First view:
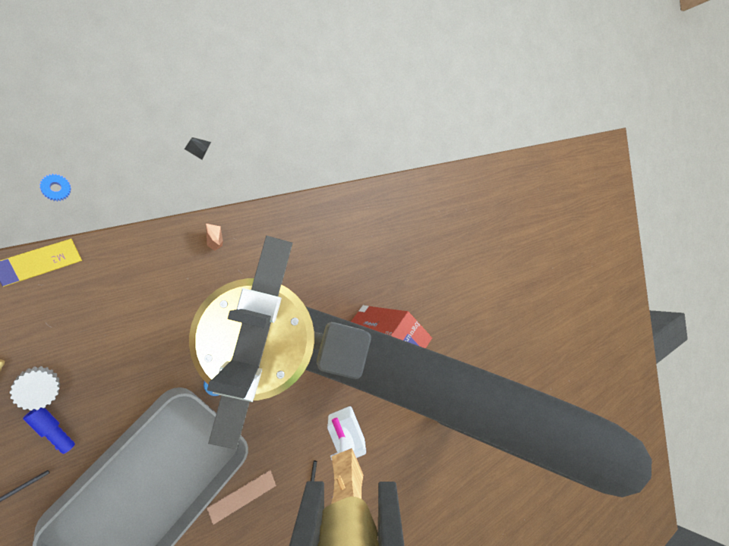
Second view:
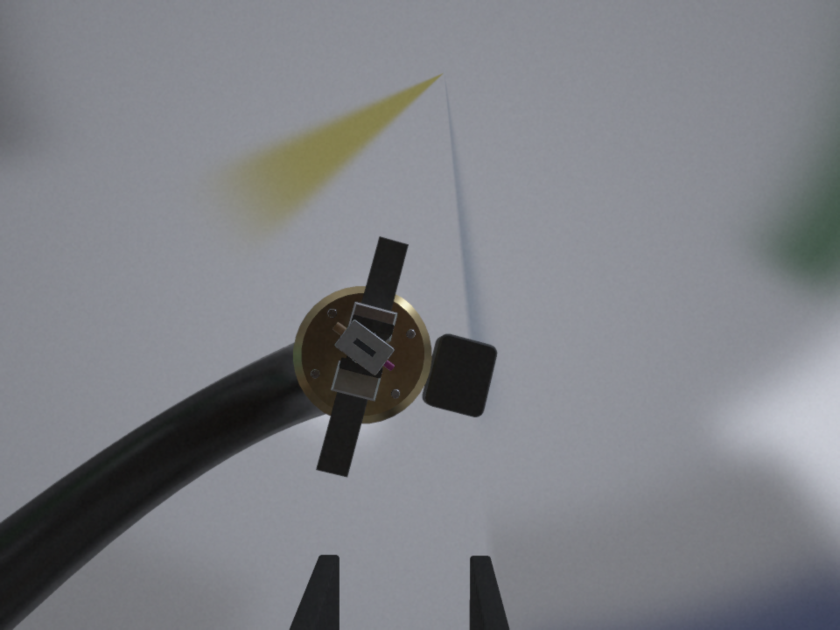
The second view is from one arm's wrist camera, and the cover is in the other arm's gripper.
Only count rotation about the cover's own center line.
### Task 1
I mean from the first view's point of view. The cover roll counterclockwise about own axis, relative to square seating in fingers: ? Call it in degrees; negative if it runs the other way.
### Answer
22

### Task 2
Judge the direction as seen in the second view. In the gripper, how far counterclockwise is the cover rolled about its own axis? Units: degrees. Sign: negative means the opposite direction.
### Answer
-22
